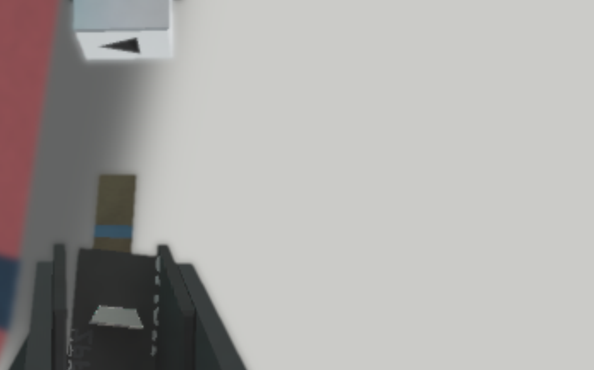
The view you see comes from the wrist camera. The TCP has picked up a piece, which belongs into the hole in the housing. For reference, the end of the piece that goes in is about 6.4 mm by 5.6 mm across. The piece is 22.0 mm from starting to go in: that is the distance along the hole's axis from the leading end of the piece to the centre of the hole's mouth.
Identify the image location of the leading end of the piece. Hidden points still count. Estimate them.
[123, 176]

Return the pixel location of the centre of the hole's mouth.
[125, 46]

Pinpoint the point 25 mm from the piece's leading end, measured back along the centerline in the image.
[109, 357]

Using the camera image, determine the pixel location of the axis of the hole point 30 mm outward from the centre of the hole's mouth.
[124, 234]

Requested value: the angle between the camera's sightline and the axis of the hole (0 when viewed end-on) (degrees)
70 degrees

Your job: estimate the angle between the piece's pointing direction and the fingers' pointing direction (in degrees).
65 degrees

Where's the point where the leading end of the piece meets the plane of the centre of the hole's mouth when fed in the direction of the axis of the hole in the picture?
[123, 39]

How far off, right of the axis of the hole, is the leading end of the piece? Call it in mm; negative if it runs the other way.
0

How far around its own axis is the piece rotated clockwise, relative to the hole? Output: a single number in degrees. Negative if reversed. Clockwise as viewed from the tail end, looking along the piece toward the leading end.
10

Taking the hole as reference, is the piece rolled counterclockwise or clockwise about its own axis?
clockwise

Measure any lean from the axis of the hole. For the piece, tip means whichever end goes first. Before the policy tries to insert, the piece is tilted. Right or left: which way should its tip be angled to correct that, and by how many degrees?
Left, 4 degrees

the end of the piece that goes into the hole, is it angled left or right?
right

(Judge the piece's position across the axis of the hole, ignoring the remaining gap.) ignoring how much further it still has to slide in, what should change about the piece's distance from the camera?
make it farther
